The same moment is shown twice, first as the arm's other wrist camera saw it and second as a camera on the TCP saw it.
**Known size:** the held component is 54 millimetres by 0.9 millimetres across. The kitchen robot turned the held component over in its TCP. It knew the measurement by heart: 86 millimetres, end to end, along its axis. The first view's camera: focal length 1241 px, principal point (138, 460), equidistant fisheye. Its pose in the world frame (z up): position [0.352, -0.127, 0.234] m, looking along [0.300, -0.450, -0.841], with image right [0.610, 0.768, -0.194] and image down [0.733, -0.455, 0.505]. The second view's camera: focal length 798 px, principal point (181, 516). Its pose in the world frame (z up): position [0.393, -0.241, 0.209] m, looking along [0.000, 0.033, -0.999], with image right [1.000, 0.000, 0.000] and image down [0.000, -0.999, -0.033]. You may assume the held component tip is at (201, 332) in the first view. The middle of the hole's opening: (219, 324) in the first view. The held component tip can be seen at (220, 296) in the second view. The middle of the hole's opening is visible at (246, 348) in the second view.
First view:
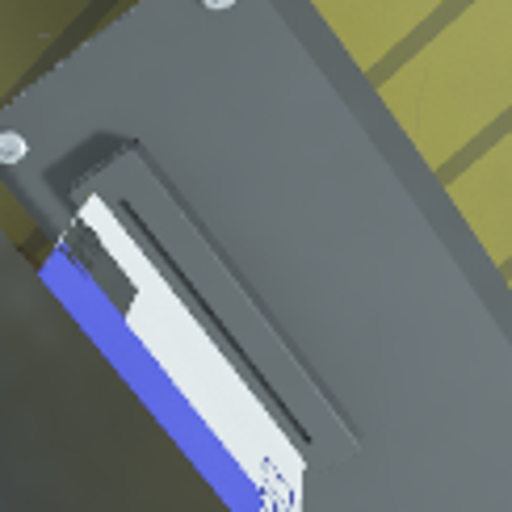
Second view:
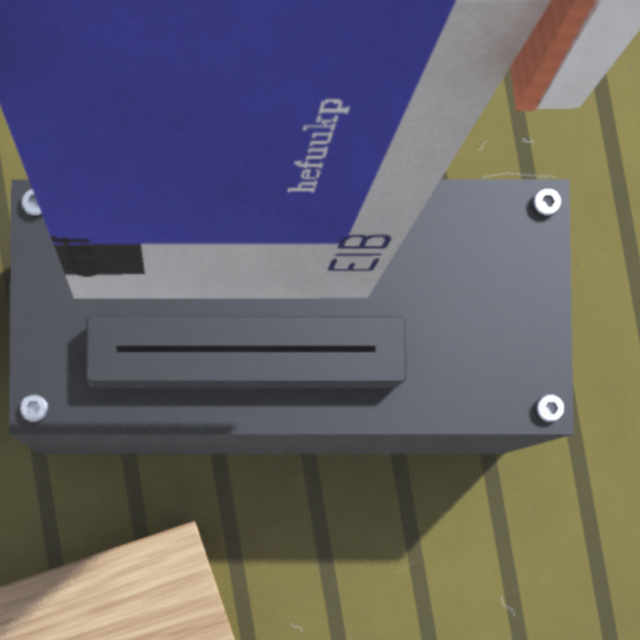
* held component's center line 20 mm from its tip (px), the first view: (185, 387)
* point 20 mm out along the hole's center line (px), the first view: (201, 377)
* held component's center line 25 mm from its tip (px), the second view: (227, 236)
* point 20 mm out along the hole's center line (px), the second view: (254, 322)
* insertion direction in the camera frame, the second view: [0.00, 0.03, 1.00]
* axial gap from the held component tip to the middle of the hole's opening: 20.4 mm
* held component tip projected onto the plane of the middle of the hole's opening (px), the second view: (215, 326)
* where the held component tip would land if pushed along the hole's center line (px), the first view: (219, 281)
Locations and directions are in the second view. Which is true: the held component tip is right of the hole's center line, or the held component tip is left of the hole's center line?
left
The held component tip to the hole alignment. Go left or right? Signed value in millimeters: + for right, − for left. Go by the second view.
+6.3
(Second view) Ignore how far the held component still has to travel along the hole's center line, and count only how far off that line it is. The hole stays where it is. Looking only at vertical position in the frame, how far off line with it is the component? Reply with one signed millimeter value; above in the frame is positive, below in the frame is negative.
+4.8 mm
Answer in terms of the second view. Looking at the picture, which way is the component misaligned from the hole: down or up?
Up
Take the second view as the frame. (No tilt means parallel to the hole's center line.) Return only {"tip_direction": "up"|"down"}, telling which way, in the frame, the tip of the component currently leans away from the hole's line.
{"tip_direction": "down"}
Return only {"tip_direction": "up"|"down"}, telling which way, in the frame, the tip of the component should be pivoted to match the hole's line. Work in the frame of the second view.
{"tip_direction": "up"}
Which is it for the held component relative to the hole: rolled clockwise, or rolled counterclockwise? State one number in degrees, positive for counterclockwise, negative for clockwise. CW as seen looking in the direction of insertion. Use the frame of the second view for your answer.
0
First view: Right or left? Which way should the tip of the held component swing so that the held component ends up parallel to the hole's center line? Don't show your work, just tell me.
right
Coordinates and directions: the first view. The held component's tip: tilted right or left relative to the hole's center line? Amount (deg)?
left, 2°
